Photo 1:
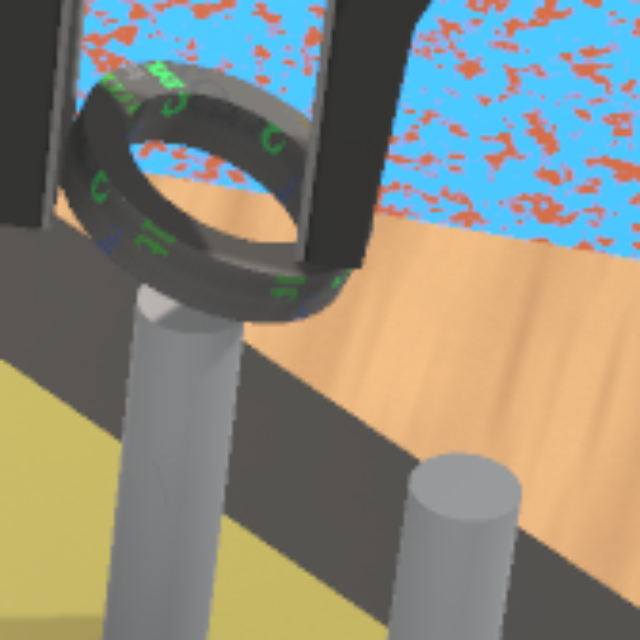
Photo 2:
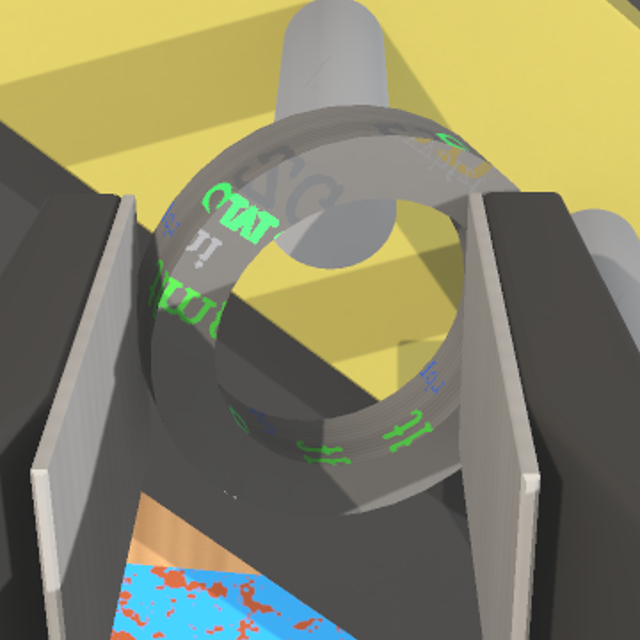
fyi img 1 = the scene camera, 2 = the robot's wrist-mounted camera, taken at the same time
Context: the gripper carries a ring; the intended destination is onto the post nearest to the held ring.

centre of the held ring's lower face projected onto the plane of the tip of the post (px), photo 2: (332, 232)
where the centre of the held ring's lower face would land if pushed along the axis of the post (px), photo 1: (191, 314)
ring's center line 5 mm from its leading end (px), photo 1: (222, 179)
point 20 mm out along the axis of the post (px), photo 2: (327, 324)
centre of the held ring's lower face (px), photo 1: (201, 217)
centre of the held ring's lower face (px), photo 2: (331, 297)

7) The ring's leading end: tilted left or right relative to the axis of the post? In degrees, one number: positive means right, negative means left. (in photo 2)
-19
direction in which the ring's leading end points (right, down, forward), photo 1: [-0.37, 0.65, 0.66]
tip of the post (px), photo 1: (191, 301)

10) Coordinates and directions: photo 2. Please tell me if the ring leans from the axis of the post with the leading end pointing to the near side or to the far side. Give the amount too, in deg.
0 deg
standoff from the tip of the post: 11.7 mm

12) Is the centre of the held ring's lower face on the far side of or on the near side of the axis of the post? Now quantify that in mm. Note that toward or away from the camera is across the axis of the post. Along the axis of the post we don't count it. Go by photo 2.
2.1 mm to the far side

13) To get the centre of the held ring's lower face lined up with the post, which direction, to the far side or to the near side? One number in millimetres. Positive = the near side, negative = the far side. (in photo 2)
2.1
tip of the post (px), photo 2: (330, 209)
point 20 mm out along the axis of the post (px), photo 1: (210, 134)
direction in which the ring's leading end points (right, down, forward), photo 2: [-0.26, -0.43, 0.86]

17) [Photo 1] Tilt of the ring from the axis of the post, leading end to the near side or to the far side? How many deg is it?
1 deg to the far side

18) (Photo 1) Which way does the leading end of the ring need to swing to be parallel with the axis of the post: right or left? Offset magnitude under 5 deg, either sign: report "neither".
right

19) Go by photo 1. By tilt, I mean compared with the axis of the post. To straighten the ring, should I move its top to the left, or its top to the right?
Top to the left
